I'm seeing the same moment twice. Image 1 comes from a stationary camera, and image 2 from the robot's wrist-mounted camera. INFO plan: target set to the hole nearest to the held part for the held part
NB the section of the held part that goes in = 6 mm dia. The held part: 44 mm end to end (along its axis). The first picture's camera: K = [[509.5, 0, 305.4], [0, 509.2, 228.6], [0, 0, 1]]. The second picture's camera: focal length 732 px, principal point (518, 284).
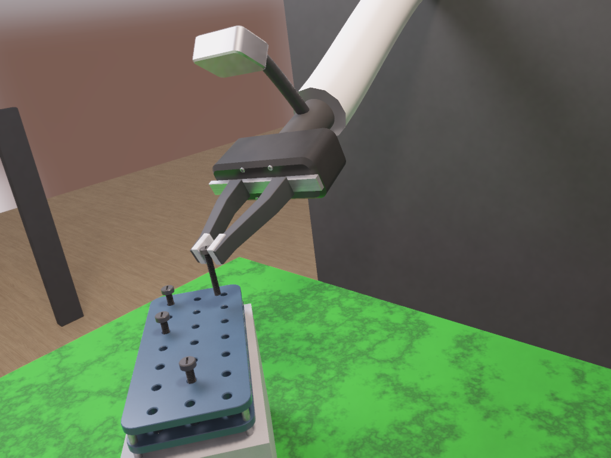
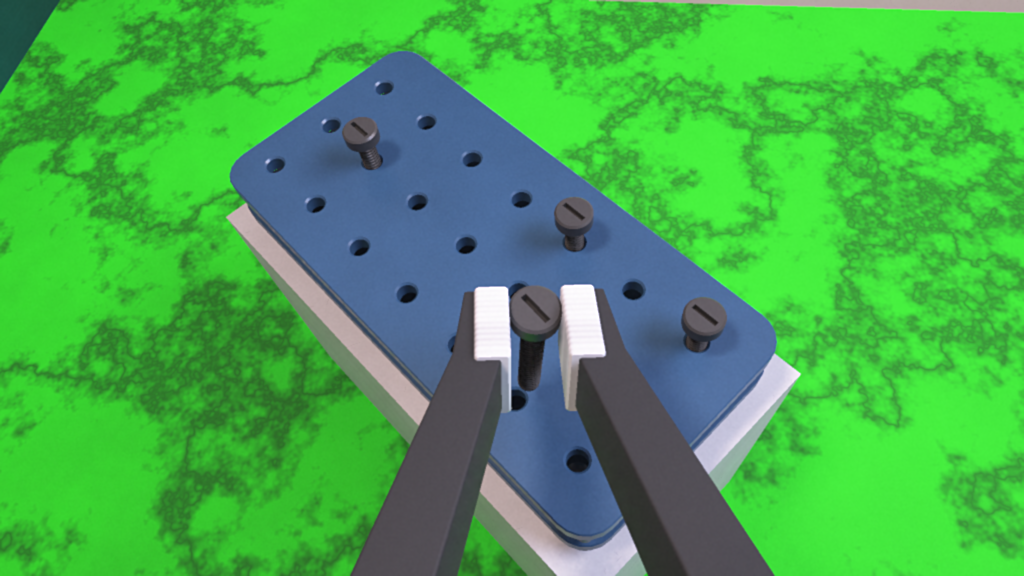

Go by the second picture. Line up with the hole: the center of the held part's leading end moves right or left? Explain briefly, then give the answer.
Bottom at (528, 381), hole at (514, 399)
Gap along the axis ≈ 11.3 mm
Pushed straight in, it lands at (531, 396)
Its miss has a component of 16.7 px right
Scale that way ≈ 3.63 px/mm
Offset = 16.7 / 3.63 = 4.6 mm
=> Left
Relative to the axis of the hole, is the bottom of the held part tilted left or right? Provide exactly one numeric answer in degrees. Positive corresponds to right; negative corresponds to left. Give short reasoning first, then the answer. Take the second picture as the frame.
Bottom at (528, 381)
30 mm back along its center line: (533, 334)
If it were straight, that would be at (519, 331)
The difference has a component of 12.1 px right
At about 4.42 px/mm, that's 12.1 / 4.42 = 2.7 mm
Its upper end leans asin(2.7 / 30) = 5° that way, so its bottom points left
=> -5
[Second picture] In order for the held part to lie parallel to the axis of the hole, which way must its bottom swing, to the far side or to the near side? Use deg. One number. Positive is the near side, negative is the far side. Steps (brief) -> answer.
Bottom at (528, 381)
30 mm back along its center line: (533, 334)
If it were straight, that would be at (519, 331)
The difference has a component of 5.7 px to the near side
At about 3.99 px/mm, that's 5.7 / 3.99 = 1.4 mm
Its upper end leans asin(1.4 / 30) = 3° that way, so its bottom points to the far side
=> +3
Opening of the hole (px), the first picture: (224, 306)
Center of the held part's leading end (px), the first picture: (217, 294)
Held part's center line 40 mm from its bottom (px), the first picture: (206, 251)
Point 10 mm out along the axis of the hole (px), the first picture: (222, 296)
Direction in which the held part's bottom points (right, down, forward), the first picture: [0.18, 0.94, 0.28]
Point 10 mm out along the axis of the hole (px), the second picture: (511, 385)
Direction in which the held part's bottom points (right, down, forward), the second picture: [-0.02, 0.47, 0.88]
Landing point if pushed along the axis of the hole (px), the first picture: (220, 306)
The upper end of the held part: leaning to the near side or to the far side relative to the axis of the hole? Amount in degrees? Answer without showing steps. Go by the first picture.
Far side, 5°
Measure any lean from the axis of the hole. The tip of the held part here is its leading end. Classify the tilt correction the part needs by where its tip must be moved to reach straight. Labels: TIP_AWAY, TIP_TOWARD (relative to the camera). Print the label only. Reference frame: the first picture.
TIP_AWAY
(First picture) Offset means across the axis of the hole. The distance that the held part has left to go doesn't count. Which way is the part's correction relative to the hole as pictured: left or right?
Right
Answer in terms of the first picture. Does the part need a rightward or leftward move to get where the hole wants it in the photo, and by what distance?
Rightward, 3.5 mm
